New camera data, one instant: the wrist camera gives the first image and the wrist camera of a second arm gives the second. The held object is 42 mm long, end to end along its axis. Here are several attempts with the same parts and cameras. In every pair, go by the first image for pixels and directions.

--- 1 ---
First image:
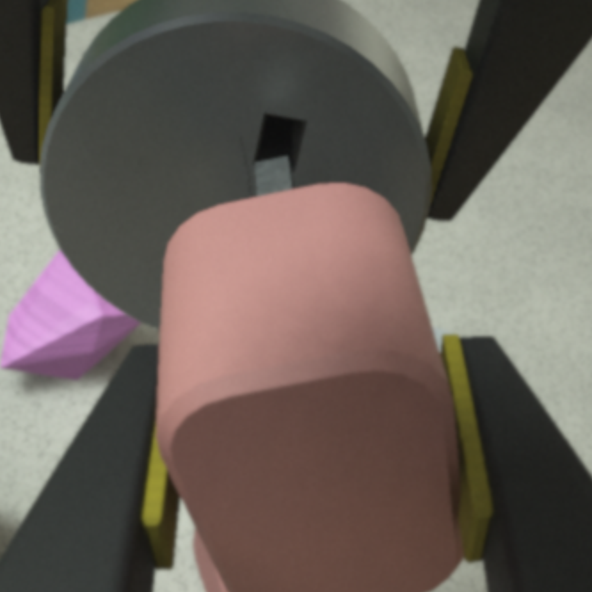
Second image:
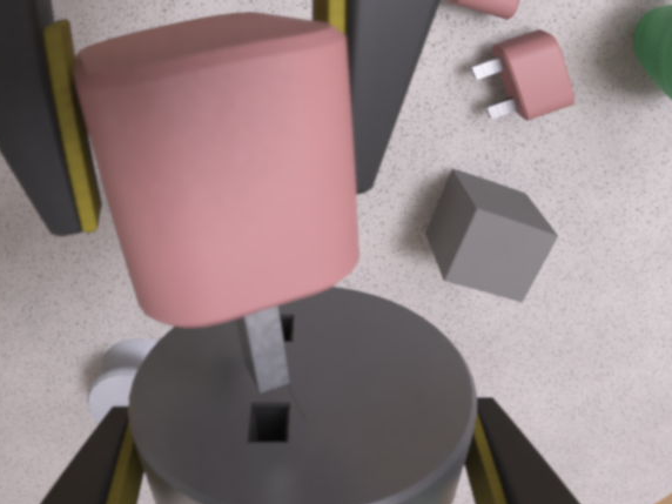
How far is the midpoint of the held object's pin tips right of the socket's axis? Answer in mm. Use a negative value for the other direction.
4
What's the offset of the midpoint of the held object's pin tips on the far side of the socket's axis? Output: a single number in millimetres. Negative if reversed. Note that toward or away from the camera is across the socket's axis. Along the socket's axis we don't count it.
1
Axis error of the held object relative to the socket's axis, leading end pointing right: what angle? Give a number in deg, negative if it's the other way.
-5
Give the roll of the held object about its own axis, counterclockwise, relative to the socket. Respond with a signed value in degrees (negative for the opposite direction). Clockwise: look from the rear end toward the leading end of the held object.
23
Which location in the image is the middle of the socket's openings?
[263, 213]
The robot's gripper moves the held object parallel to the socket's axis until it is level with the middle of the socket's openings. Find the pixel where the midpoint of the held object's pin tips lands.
[293, 218]

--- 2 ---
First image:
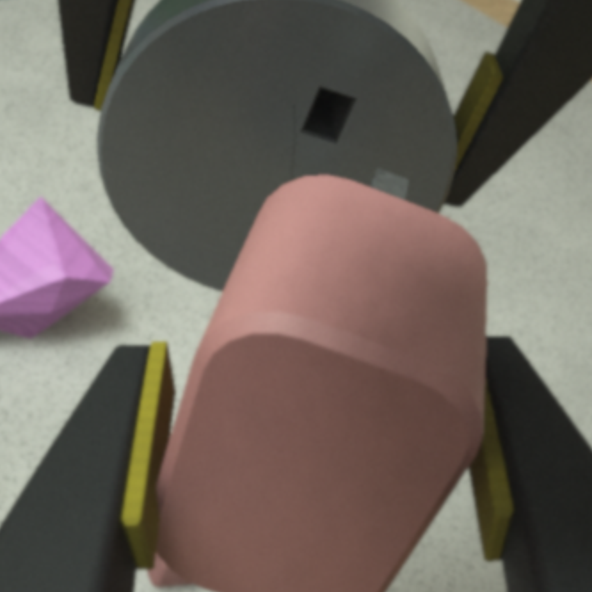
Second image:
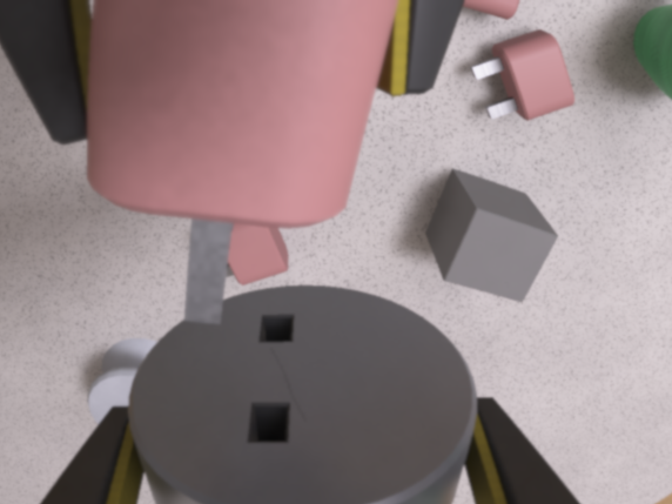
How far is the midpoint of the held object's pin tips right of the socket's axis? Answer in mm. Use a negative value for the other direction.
7
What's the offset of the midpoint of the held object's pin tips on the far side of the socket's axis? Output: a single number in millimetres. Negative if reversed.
1
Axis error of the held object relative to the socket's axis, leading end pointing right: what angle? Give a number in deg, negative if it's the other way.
10
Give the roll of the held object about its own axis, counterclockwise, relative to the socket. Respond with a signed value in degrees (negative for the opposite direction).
3
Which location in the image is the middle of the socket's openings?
[301, 177]
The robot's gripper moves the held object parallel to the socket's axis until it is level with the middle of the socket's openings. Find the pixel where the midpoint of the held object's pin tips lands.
[348, 180]

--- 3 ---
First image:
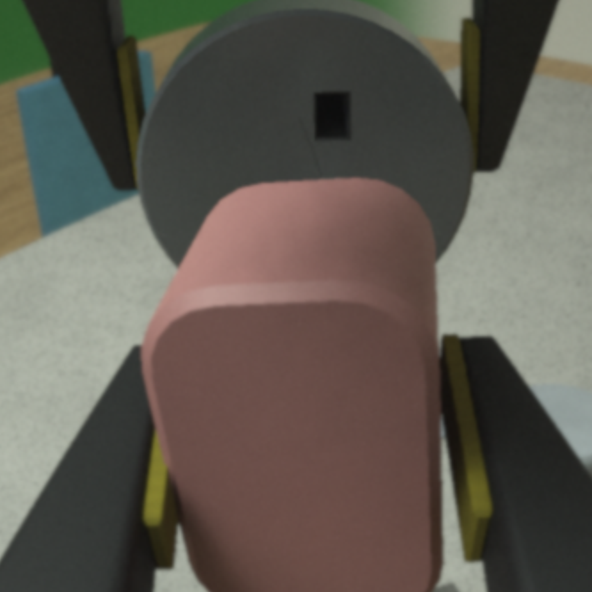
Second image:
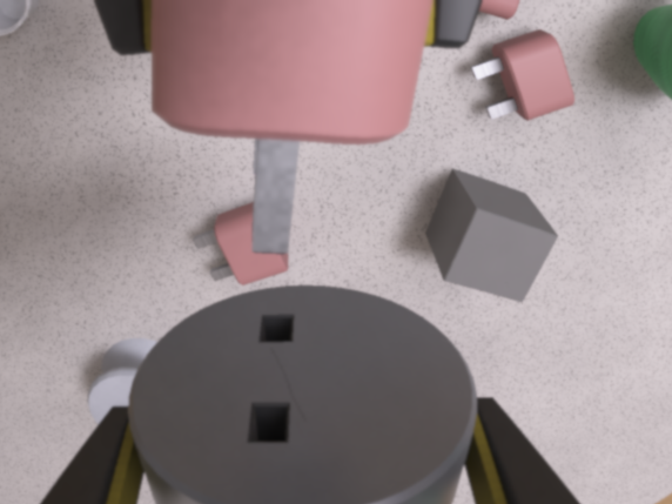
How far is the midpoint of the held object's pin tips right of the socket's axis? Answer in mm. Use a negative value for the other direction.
-1
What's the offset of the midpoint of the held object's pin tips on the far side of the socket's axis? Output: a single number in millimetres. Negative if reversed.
3
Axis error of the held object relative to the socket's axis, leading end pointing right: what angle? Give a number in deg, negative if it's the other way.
7
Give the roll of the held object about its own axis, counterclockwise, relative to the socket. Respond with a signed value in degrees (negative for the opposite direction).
5
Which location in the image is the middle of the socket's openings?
[333, 183]
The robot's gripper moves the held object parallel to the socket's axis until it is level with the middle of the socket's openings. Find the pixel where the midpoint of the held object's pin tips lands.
[331, 202]

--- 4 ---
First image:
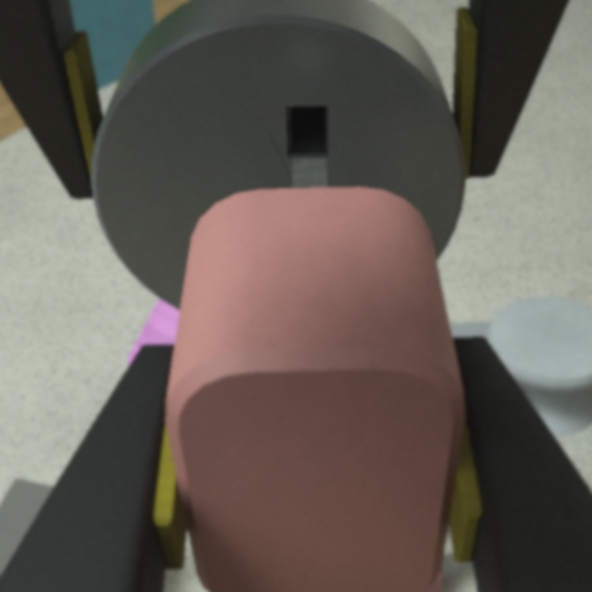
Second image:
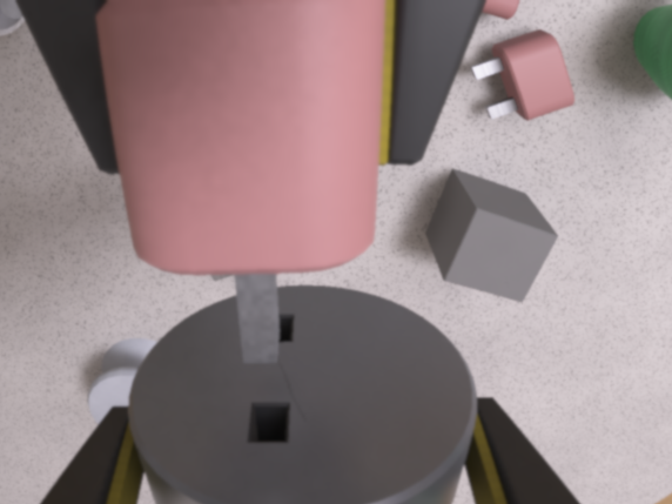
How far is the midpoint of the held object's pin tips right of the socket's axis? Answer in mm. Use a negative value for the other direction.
0
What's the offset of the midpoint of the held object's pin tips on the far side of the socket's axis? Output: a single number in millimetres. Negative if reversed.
0
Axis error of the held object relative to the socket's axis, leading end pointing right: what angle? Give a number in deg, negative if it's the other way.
0
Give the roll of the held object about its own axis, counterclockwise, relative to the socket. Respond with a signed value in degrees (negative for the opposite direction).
0
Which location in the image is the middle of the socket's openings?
[309, 201]
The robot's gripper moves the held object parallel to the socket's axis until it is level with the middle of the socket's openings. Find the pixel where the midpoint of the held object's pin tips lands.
[310, 200]

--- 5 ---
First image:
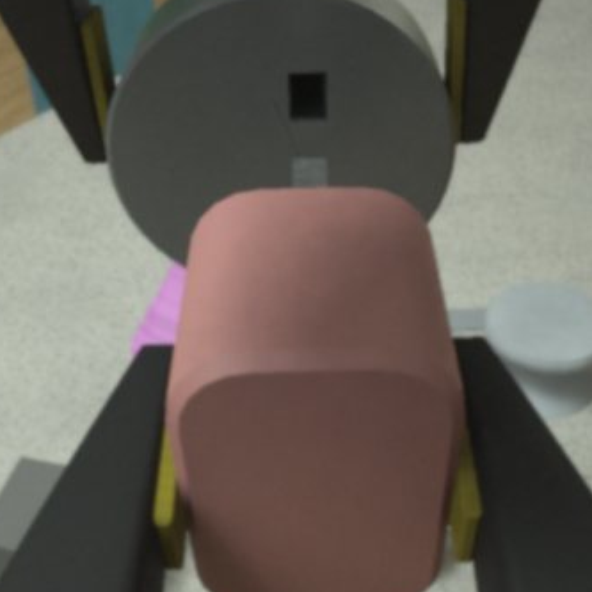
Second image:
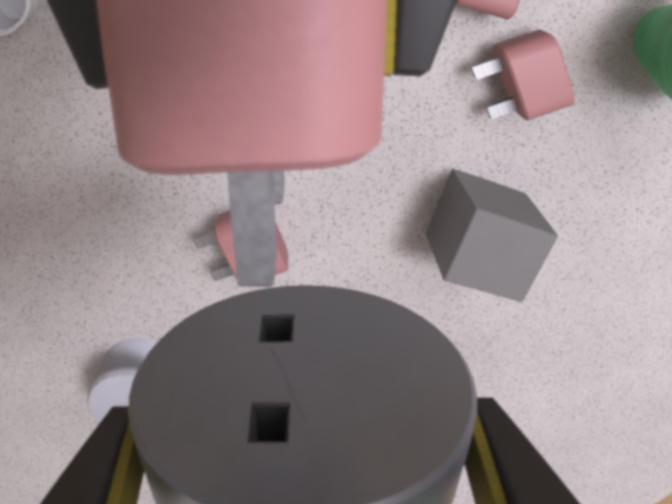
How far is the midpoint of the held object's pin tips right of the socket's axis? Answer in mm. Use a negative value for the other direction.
0
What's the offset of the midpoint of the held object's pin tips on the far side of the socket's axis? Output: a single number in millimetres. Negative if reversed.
0
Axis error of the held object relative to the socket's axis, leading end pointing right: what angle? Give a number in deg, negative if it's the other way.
0
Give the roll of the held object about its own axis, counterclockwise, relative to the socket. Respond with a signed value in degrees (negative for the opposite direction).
0
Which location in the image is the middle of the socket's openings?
[309, 162]
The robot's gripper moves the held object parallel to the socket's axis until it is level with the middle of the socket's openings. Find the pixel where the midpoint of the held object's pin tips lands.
[309, 162]
